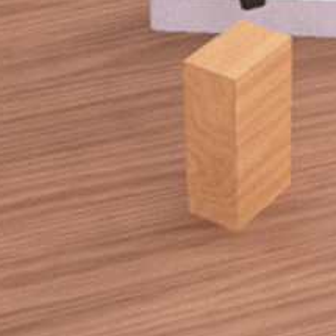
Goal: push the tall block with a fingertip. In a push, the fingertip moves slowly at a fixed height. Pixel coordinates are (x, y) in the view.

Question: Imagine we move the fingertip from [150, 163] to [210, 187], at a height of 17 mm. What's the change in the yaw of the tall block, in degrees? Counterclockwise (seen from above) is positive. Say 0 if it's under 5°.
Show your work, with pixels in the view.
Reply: In the view, it goes mostly right.
The center of mass is at [239, 125]. Projected to the push's height, it's at [239, 168].
The push's line passes below the center of mass.
Pushing right, below the center of mass, turns it counterclockwise.
Answer: 34
